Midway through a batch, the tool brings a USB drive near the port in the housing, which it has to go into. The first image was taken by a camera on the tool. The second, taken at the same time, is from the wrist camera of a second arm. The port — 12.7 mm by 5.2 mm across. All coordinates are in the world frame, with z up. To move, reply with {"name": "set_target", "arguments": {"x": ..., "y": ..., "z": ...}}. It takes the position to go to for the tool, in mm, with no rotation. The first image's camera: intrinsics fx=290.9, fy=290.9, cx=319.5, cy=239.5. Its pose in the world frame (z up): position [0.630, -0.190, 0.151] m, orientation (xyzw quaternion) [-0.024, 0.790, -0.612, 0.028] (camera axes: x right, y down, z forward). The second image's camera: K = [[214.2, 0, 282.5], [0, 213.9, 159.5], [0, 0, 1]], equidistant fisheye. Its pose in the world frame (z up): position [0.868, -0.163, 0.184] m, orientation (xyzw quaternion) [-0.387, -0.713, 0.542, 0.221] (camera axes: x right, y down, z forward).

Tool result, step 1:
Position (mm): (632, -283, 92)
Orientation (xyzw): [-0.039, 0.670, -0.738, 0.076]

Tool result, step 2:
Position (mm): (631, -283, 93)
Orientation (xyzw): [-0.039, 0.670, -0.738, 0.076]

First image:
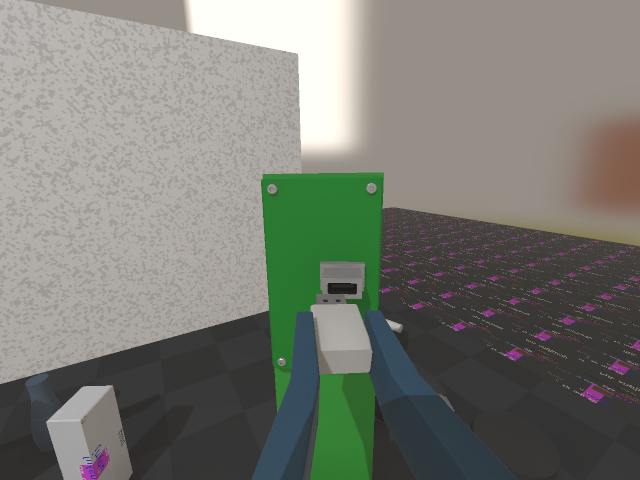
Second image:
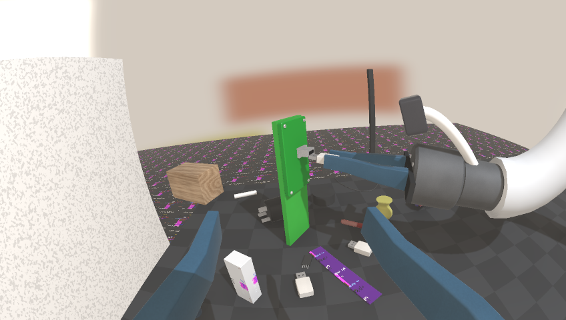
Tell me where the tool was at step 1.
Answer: (632, -283, 92)

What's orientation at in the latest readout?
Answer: [-0.039, 0.670, -0.738, 0.076]
